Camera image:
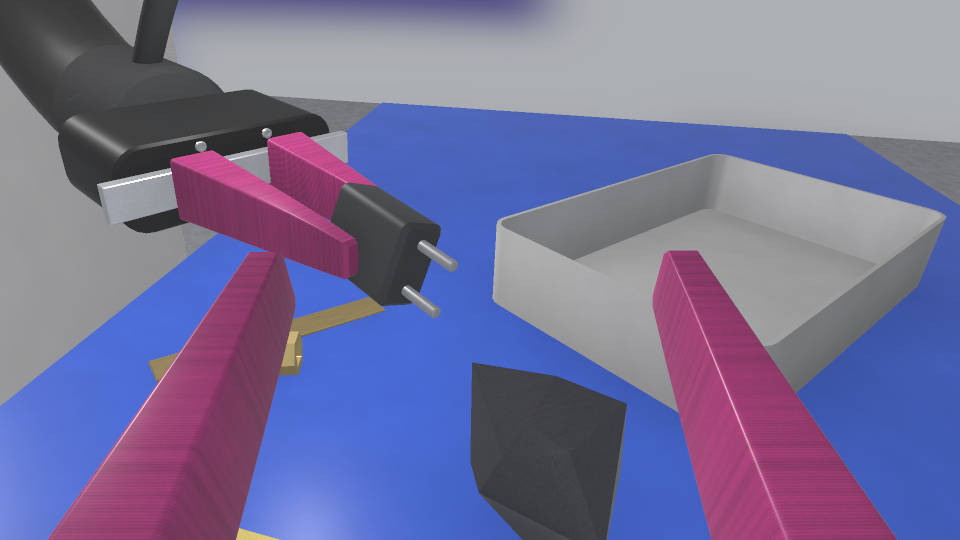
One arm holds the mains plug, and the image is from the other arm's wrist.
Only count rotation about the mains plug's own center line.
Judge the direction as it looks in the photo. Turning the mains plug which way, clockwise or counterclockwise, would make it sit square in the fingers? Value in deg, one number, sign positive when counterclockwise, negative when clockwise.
19
